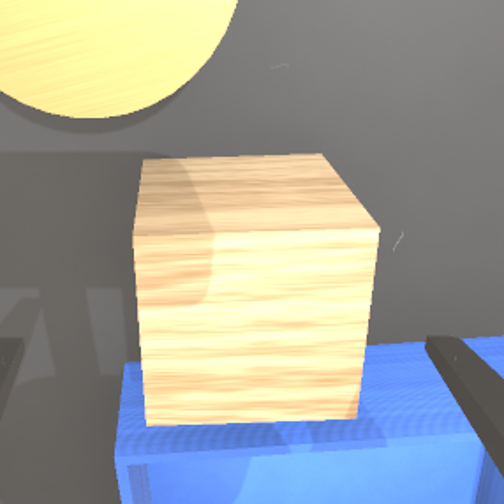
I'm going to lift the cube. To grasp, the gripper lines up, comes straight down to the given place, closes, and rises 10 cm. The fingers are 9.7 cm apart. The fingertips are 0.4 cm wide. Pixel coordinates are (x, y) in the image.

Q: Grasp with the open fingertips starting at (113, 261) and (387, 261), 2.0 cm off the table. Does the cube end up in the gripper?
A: Yes
